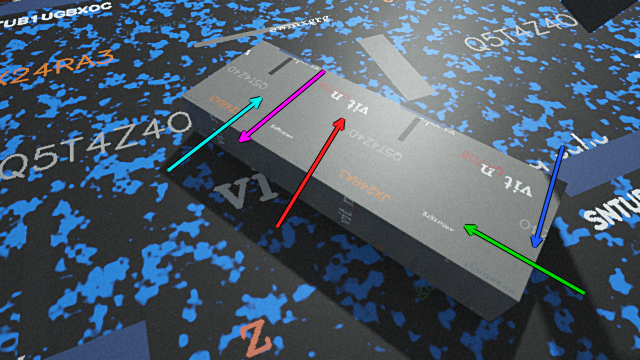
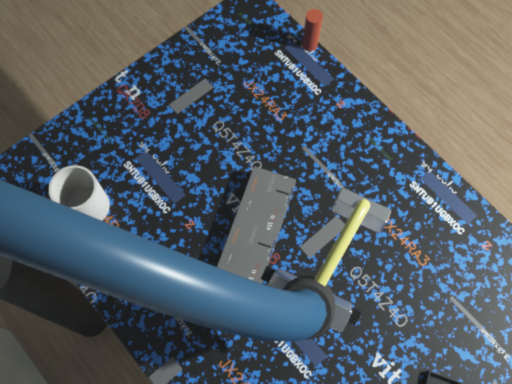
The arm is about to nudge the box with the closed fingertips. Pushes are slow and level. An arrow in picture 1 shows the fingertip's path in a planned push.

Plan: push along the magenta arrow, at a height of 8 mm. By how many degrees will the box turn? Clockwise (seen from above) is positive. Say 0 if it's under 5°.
-34
